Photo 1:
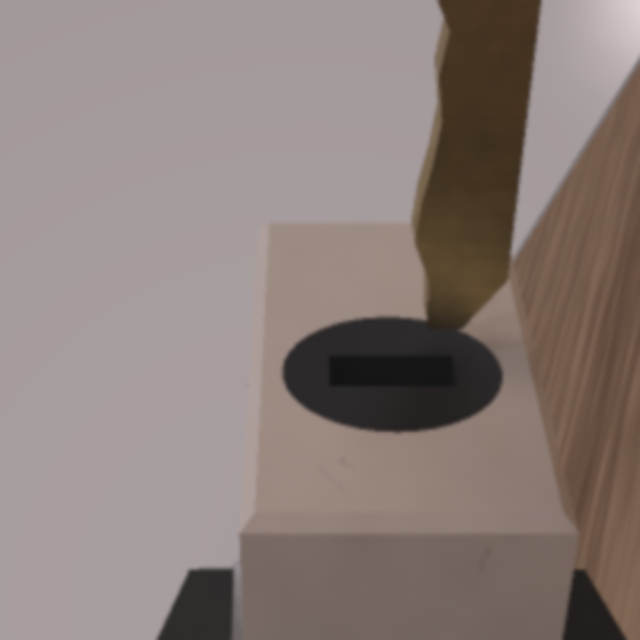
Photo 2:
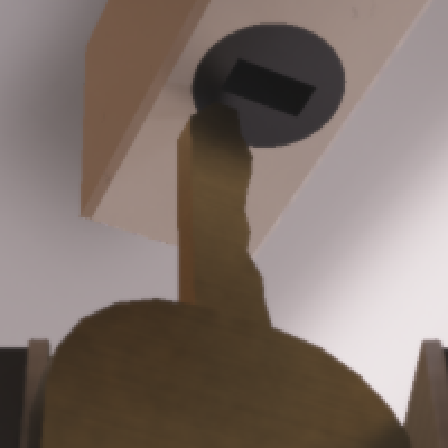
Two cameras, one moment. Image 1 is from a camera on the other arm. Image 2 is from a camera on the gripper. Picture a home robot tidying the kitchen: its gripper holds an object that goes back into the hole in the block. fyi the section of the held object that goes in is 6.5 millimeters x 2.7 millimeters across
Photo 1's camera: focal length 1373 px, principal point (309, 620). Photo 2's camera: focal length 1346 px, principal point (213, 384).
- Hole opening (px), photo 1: (392, 371)
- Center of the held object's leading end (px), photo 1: (442, 317)
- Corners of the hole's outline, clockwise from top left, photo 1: (329, 356), (452, 356), (457, 387), (329, 387)
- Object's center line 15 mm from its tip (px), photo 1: (466, 49)
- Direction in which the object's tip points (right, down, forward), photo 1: [-0.02, 0.75, 0.66]
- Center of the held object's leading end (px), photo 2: (219, 117)
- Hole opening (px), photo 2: (268, 88)
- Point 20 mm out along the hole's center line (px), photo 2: (287, 263)
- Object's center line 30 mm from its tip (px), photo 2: (232, 403)
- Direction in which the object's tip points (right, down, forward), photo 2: [-0.02, -0.76, 0.65]
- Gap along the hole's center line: 1.7 mm
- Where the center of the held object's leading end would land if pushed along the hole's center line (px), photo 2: (218, 104)
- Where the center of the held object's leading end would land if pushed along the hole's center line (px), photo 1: (440, 343)
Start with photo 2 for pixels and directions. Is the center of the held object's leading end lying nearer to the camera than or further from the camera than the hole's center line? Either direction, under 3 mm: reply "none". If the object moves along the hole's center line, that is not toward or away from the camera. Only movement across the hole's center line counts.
none
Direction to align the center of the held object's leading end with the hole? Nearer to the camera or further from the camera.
Nearer
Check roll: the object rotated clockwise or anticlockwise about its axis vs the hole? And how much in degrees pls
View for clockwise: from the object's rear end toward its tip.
Anticlockwise, 0.7°
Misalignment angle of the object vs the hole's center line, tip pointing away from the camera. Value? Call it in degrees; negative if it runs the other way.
+0.4
